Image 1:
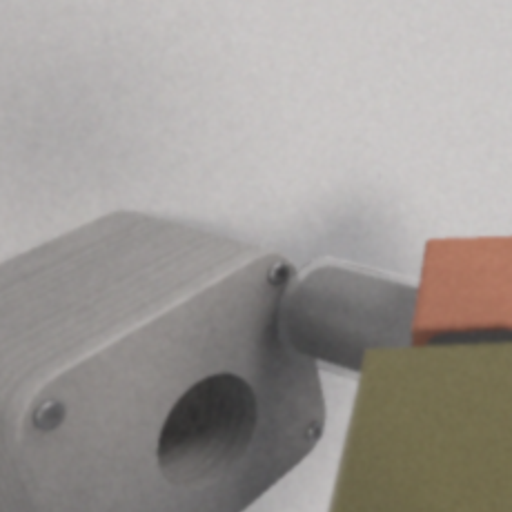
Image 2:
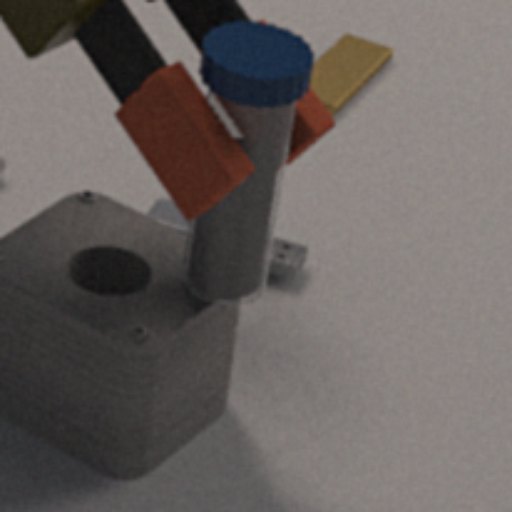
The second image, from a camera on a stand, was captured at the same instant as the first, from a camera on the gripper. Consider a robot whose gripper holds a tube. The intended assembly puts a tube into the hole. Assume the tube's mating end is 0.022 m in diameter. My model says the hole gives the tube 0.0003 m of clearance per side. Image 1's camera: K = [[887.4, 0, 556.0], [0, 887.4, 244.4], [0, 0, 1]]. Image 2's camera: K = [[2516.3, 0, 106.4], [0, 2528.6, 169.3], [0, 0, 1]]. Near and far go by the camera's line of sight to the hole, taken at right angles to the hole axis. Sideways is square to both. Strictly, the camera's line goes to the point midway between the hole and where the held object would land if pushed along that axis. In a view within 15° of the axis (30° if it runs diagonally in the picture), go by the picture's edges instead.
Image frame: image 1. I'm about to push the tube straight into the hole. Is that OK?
Not yet. Shift the tube 28.5 mm toward the bottom of the picture and 9.2 mm toward the viewer. Then push it straight in.

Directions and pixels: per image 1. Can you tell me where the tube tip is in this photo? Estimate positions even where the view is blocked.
(314, 308)

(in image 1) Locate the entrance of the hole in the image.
(210, 431)

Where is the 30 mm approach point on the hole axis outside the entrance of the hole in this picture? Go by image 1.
(329, 483)

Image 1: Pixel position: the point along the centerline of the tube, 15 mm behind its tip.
(372, 325)

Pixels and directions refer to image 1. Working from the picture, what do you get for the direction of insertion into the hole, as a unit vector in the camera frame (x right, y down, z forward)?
[-0.86, -0.20, 0.46]

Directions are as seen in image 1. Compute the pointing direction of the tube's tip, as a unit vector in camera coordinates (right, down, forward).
[-0.87, -0.18, 0.45]

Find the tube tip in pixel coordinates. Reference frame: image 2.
(222, 283)

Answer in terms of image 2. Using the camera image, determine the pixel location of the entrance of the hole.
(109, 270)

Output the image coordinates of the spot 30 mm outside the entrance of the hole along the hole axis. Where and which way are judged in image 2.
(118, 174)

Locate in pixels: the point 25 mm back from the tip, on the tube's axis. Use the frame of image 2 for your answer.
(235, 203)

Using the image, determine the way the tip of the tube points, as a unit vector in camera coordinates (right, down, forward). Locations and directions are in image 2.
[-0.10, 0.83, 0.55]

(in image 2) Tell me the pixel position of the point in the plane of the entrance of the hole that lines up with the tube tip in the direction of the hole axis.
(221, 293)

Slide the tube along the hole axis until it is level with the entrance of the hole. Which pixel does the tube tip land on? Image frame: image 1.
(302, 305)

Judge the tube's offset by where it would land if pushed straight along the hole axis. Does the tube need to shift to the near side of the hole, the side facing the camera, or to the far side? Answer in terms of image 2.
far

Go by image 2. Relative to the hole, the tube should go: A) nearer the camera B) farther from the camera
B
